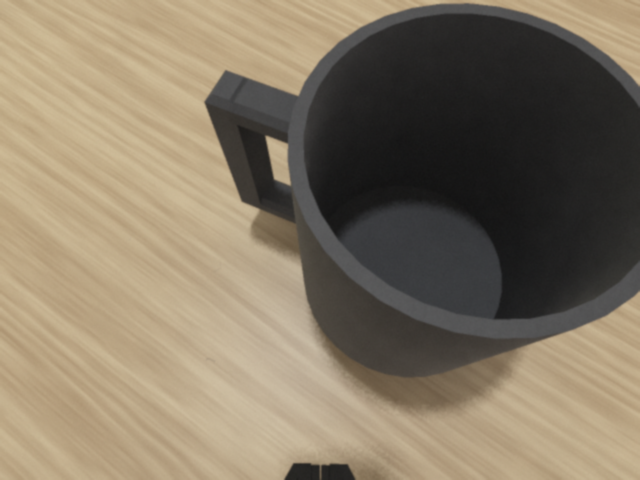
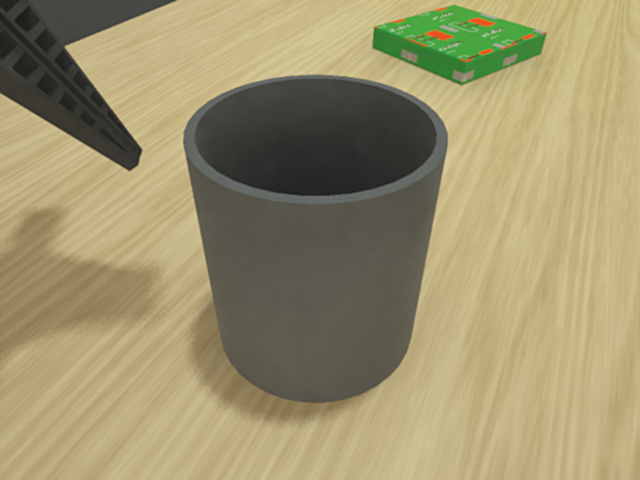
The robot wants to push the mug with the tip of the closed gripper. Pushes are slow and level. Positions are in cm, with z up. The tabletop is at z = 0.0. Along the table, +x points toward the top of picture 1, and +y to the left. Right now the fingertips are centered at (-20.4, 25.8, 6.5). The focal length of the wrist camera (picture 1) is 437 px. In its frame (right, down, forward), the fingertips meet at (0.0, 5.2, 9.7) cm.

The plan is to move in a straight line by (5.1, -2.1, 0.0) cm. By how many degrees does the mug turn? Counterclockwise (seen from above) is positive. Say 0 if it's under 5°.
0

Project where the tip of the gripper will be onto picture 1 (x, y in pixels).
(401, 256)
